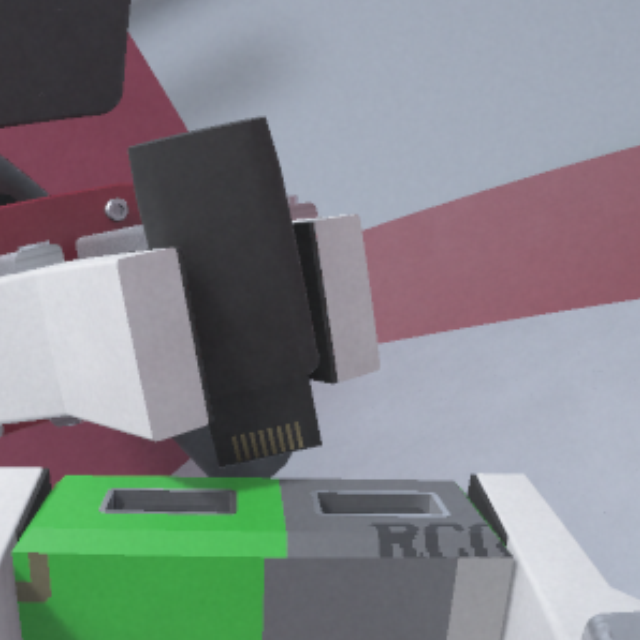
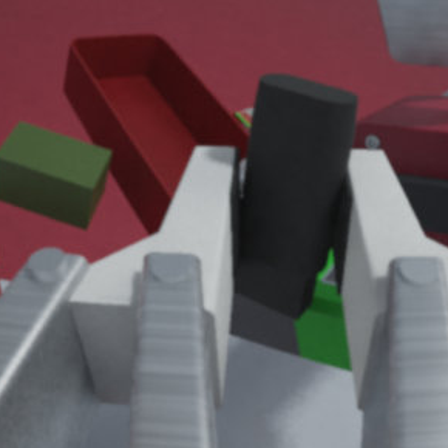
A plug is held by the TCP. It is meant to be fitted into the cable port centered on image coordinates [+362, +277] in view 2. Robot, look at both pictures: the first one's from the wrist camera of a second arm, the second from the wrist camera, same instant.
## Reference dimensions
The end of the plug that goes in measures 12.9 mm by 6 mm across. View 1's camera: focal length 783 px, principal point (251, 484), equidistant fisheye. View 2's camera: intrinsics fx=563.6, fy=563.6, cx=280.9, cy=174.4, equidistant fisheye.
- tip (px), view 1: (269, 447)
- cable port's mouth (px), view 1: (169, 501)
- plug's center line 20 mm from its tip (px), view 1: (234, 297)
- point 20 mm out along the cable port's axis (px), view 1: (167, 320)
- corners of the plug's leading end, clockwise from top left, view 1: (218, 448), (315, 427), (322, 446), (220, 469)
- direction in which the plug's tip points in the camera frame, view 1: [0.21, 0.86, 0.47]
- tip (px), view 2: (273, 299)
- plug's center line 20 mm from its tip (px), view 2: (289, 203)
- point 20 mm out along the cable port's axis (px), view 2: (355, 186)
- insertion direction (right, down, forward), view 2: [0.14, 0.89, 0.44]
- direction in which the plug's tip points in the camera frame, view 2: [-0.14, 0.90, 0.42]
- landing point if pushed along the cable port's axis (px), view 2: (275, 308)
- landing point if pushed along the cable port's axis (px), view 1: (268, 463)

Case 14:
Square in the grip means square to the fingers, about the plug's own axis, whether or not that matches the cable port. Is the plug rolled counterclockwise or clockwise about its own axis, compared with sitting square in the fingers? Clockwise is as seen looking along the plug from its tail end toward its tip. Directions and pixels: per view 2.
clockwise

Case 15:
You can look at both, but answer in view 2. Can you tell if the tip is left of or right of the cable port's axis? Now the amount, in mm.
left, 17.1 mm

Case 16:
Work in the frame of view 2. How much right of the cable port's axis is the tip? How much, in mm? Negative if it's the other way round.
-17.1

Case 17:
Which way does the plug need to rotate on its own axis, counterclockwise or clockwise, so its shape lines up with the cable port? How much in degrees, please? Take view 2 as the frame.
clockwise, 3 deg

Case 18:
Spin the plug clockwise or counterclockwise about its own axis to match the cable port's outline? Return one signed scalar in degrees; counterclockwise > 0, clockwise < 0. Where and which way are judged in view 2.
-3

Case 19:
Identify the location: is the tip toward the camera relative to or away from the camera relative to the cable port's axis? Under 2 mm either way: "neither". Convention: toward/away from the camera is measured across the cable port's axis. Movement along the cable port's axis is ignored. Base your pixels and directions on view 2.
toward

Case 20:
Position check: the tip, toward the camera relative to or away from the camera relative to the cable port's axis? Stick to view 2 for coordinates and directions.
toward

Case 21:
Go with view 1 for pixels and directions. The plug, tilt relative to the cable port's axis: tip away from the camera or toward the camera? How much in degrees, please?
away, 9 deg

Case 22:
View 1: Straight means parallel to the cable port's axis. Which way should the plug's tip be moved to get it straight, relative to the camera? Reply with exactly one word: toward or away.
toward
